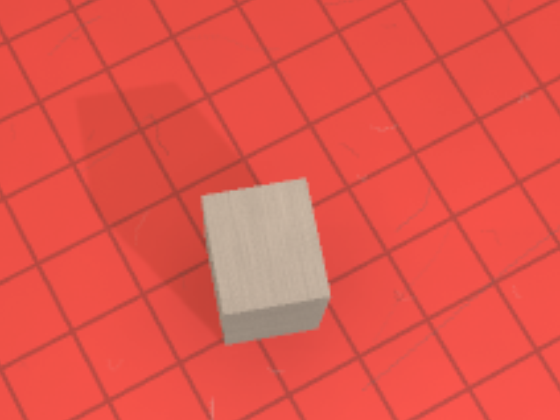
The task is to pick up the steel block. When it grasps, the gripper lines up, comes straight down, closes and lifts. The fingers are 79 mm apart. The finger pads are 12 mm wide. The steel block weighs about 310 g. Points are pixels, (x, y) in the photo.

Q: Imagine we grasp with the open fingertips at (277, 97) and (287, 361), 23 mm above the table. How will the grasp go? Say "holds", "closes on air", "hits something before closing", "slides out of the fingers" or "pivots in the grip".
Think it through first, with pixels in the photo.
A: Way in: clear.
The fingers overlap it by 19 mm from their tips.
Width at the pads: 35 mm
Once gripped, the pads press on it about 10° from head-on.
Weight: about 310 g
Center of mass: (263, 266), 6 mm horizontally from the middle of where it's gripped
The pads can hold that.
Answer: holds
